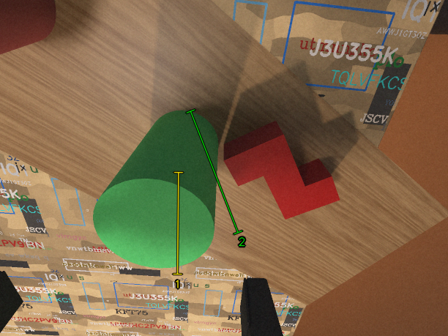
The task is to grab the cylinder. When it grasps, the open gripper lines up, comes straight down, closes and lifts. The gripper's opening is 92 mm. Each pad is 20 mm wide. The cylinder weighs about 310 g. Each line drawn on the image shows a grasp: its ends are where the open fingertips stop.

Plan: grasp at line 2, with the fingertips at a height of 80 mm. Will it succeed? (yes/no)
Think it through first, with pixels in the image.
Open fingertips: (190, 111) and (238, 232)
Way in: clear.
The fingers overlap it by 29 mm from their tips.
They meet a corner or a slope.
That's too steep for friction to hold.
Answer: no
